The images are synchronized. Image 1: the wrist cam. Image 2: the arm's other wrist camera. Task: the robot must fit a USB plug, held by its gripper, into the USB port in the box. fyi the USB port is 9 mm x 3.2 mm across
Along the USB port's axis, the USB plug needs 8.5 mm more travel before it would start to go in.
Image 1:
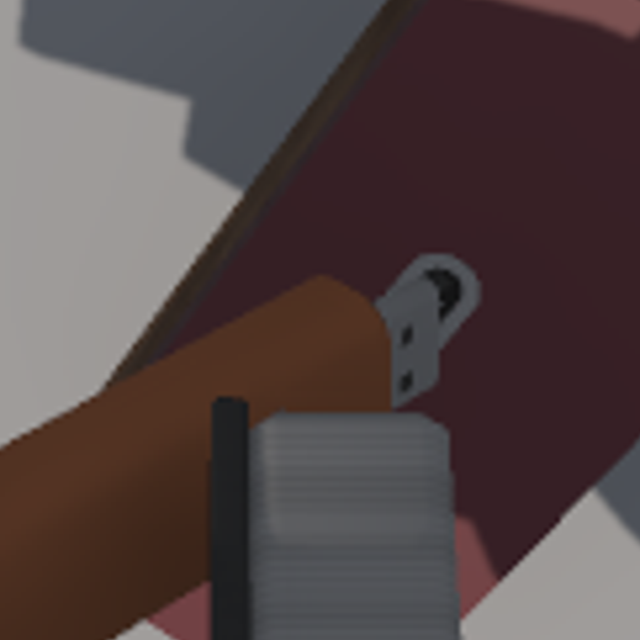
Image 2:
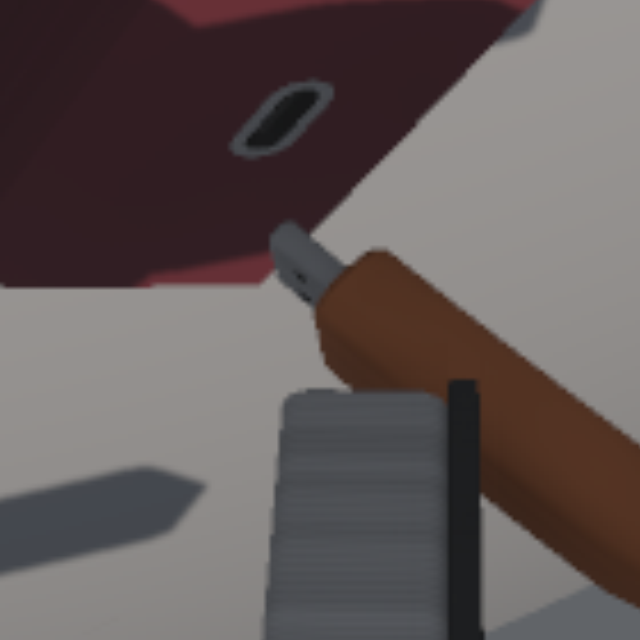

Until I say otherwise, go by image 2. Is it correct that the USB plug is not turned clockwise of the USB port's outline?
Yes
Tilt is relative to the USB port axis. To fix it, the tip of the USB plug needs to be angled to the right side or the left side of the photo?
It needs to be angled to the right side.
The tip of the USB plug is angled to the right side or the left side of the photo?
It is angled to the left side.
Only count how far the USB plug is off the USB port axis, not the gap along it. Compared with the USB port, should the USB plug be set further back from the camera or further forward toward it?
Further forward
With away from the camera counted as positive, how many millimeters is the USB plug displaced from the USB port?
4.1 mm
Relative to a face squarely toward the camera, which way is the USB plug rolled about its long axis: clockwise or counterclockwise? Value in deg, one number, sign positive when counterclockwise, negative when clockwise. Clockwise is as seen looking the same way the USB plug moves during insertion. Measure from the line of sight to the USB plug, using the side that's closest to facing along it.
-15
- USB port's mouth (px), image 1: (417, 315)
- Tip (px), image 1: (427, 330)
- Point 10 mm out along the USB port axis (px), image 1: (383, 391)
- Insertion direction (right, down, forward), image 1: [0.29, -0.49, 0.82]
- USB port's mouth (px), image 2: (281, 119)
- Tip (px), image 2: (283, 249)
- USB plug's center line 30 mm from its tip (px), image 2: (596, 500)
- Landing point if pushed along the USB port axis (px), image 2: (254, 152)
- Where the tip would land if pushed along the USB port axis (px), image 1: (455, 267)
